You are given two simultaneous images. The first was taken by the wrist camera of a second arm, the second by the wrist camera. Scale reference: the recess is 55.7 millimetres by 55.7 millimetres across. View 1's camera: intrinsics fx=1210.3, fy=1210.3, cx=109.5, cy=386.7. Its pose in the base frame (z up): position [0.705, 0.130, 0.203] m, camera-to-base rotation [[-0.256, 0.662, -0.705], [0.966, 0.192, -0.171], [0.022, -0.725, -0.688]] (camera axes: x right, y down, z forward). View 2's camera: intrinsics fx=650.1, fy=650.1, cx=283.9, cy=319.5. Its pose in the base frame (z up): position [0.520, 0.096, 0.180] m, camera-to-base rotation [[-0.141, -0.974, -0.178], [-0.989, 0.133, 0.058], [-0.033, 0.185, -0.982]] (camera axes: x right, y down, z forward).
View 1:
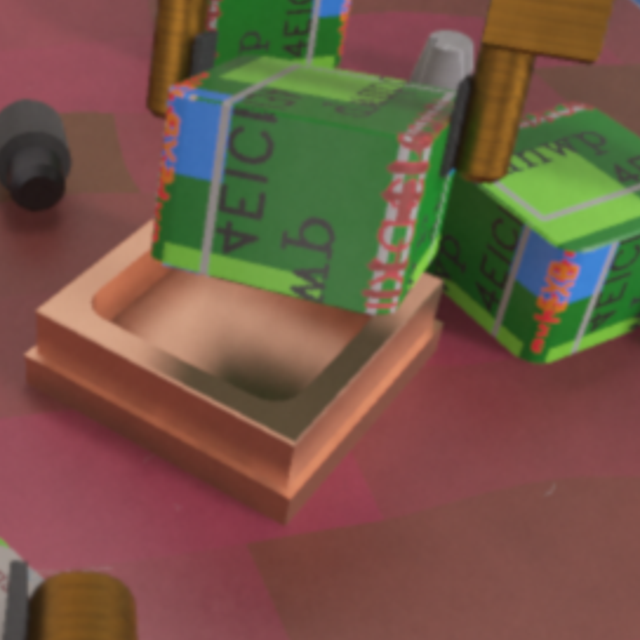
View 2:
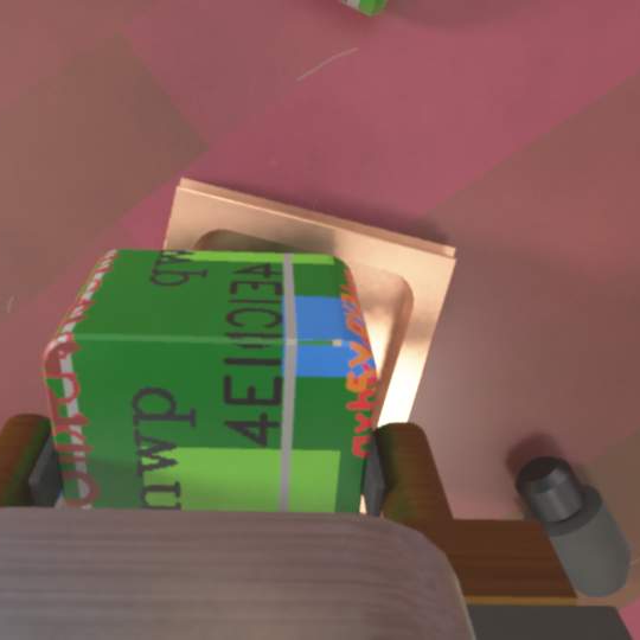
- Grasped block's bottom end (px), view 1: (297, 254)
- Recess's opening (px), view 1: (243, 294)
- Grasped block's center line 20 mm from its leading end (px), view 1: (312, 166)
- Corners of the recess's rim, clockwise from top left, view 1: (77, 306), (211, 199), (404, 283), (283, 411)
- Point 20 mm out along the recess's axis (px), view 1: (252, 225)
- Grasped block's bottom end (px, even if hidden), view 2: (225, 362)
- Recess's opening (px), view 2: (282, 359)
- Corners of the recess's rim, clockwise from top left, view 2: (198, 222), (421, 279), (360, 487), (150, 434)
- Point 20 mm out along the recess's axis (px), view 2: (278, 381)
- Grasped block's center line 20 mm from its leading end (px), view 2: (219, 416)
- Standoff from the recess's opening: 18.2 mm
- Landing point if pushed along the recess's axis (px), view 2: (234, 344)
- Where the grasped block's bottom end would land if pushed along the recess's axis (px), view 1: (287, 317)

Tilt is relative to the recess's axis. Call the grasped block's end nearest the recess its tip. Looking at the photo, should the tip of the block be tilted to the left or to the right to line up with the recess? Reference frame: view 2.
To the right.

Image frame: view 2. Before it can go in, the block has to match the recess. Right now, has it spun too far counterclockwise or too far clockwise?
counterclockwise

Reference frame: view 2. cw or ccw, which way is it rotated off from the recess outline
ccw

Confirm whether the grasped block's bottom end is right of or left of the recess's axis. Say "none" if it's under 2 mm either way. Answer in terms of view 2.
Left

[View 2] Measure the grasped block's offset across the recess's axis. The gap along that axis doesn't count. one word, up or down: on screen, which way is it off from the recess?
up

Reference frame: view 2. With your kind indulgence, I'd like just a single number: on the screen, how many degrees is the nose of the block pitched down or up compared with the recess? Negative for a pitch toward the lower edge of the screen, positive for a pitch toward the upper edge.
+17°

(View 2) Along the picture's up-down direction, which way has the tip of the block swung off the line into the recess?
Upward

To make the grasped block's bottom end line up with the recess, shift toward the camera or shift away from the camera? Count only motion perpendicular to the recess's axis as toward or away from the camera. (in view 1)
Away

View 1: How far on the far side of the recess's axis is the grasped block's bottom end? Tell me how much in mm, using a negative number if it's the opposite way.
-6.2
